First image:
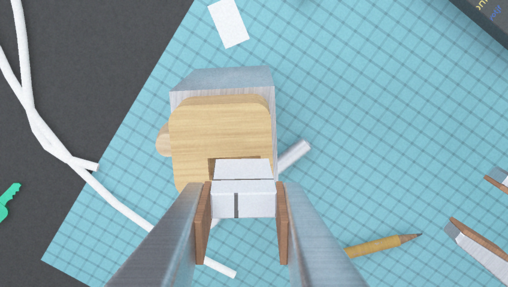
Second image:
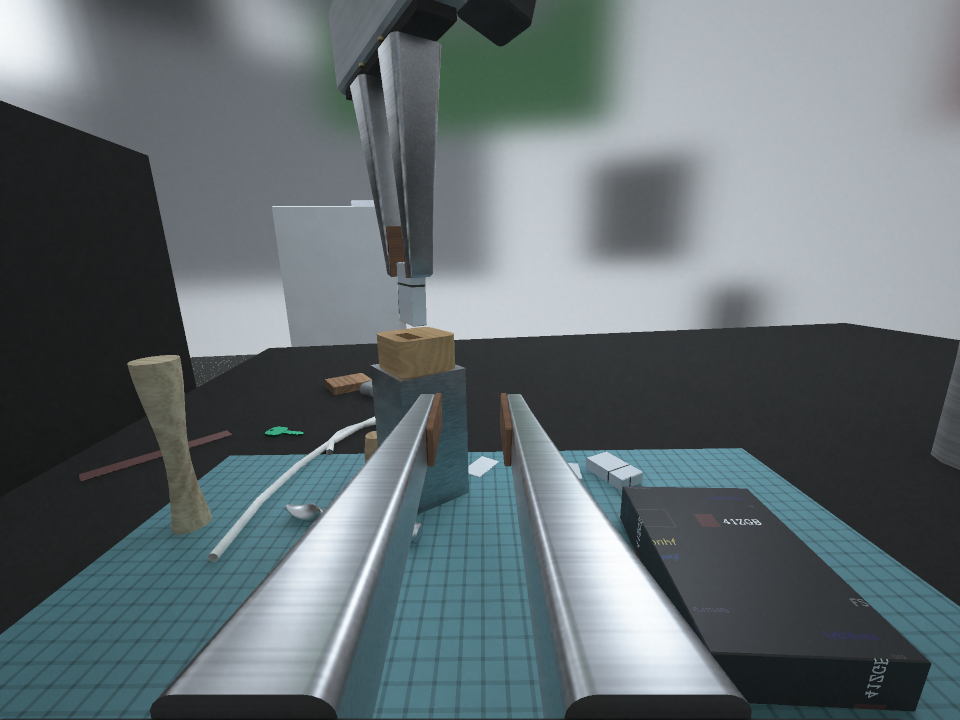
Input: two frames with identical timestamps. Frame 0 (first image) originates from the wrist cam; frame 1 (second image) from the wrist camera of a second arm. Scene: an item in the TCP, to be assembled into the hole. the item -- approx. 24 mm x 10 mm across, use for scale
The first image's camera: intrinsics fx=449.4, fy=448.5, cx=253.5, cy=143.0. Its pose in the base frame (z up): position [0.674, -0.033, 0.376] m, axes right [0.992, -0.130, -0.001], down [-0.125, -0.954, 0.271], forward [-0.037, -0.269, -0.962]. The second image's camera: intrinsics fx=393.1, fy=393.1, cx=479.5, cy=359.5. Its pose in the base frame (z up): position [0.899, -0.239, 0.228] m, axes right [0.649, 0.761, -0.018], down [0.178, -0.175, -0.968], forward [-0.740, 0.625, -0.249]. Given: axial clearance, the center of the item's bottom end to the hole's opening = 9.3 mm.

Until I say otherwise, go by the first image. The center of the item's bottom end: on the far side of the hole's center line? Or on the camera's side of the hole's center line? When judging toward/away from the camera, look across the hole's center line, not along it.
camera's side

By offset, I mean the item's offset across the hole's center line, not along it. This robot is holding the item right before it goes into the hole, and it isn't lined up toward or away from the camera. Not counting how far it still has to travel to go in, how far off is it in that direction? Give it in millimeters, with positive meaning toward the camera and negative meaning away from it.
+3.1 mm

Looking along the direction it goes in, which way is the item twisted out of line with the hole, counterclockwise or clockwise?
It's twisted 3° clockwise out of line.

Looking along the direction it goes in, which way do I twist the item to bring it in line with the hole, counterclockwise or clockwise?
Twist it 3° counterclockwise.

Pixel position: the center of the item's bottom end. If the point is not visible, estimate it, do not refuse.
[241, 169]

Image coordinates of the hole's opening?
[234, 168]

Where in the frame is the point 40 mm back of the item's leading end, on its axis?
[243, 204]

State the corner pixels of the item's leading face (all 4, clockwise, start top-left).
[216, 160], [267, 159], [266, 177], [216, 178]

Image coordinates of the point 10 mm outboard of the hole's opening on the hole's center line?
[233, 175]

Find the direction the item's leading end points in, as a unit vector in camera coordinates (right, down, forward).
[-0.04, -0.27, 0.96]

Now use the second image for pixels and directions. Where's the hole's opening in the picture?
[408, 336]

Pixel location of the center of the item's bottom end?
[412, 323]

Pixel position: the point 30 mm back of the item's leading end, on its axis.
[411, 279]

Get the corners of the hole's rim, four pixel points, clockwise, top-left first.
[393, 334], [407, 332], [423, 337], [408, 339]

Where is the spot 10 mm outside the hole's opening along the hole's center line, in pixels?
[407, 322]

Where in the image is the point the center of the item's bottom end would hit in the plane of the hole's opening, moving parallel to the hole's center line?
[413, 336]

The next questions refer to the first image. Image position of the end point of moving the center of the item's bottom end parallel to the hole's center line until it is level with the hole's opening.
[242, 162]

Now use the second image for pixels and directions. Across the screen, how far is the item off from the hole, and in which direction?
3.9 mm to the right

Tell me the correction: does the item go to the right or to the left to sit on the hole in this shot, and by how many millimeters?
To the left, 3.9 millimeters

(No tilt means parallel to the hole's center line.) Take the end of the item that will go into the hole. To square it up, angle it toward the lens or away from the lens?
Toward the lens

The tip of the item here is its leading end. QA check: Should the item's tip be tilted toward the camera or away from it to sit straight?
The tip should be tilted 2° toward the camera.
